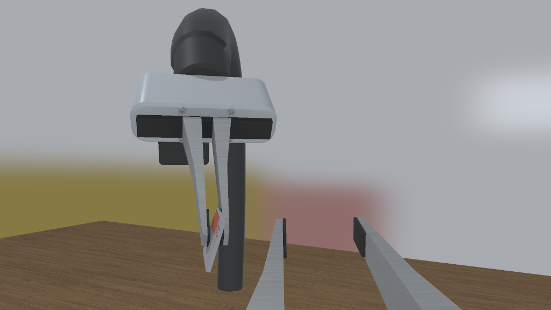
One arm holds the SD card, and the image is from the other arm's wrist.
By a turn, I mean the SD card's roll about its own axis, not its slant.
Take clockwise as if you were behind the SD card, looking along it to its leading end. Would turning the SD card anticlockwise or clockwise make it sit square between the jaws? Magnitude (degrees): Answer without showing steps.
clockwise, 17°

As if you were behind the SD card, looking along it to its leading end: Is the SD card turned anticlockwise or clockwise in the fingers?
anticlockwise

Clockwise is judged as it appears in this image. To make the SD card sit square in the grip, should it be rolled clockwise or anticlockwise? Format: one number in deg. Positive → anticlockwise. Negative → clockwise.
17
